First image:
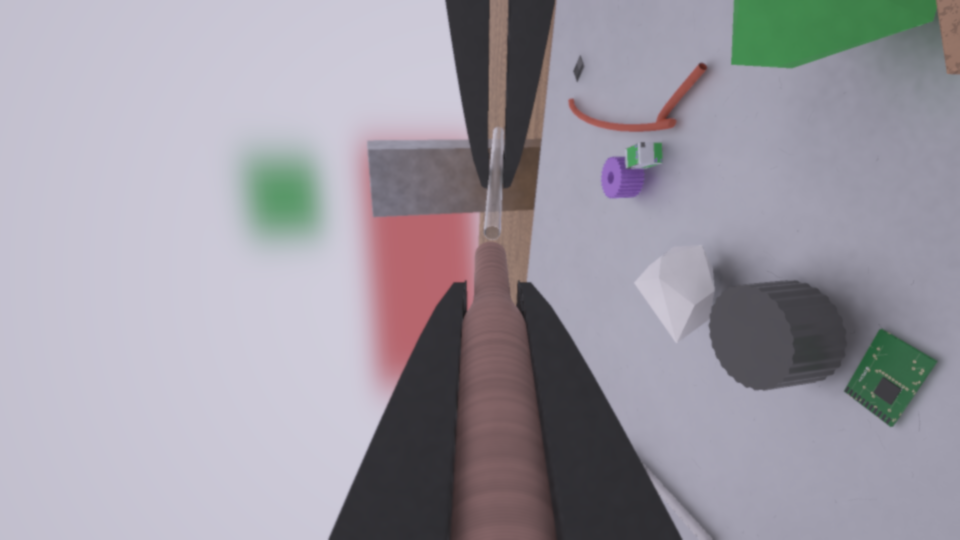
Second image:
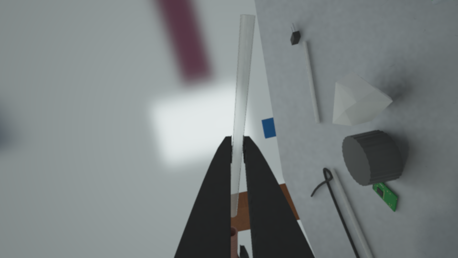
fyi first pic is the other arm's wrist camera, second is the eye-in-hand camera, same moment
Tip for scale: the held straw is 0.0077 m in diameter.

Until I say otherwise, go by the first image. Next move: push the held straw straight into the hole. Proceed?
Not yet. Swing the held straw's tail end 3° to the left and 3° away from the viewer, pivoting on its tip. Shift the held straw 1.2 mm to the left and 1.0 mm toward the viewer. Then slide it straight in.
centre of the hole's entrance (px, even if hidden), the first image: (490, 255)
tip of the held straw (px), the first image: (492, 232)
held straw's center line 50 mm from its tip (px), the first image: (495, 188)
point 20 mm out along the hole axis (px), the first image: (489, 233)
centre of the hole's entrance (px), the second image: (231, 231)
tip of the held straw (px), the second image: (232, 213)
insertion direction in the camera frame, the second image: [0.01, 0.89, 0.47]
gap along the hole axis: 23.0 mm
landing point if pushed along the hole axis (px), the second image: (232, 230)
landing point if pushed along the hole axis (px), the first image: (493, 257)
